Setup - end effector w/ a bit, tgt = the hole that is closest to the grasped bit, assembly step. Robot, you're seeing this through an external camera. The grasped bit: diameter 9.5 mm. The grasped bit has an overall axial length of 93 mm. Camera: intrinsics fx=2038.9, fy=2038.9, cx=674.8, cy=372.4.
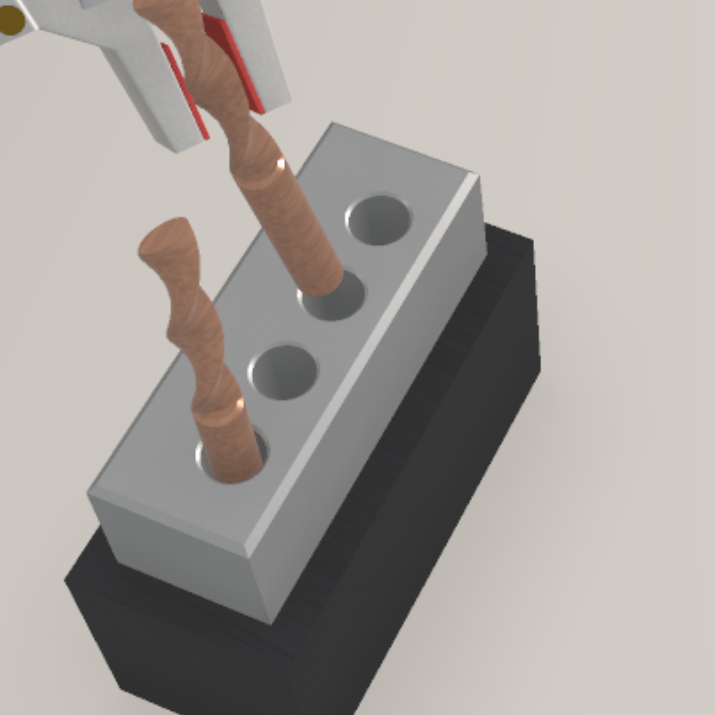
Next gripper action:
Swing the bit's back end 9.2° right and 4.2° away from the camera, pivoting on its lower end. Move the bit 1.7 mm right and 4.1 mm away from the camera. Then slide it straight in.
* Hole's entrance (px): (332, 292)
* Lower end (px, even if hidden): (320, 276)
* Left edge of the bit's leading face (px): (301, 282)
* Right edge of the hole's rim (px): (364, 286)
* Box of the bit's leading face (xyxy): [301, 259, 339, 294]
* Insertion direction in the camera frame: [-0.02, 0.53, 0.85]
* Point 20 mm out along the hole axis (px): (320, 233)
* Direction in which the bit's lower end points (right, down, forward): [0.11, 0.43, 0.90]
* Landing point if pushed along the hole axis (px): (327, 310)
